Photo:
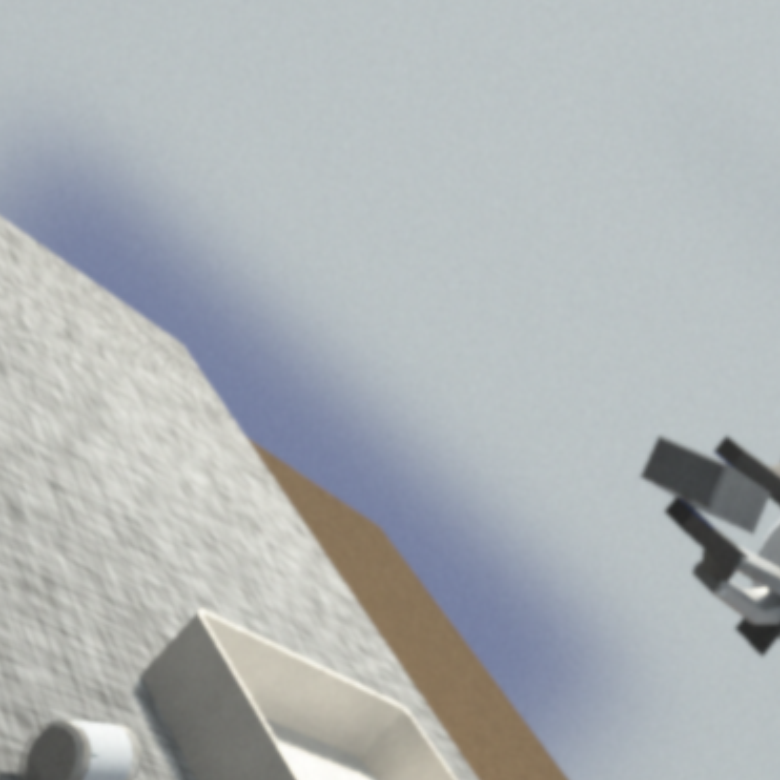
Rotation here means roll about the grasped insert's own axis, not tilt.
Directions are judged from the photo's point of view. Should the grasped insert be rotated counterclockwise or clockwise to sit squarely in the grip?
Clockwise
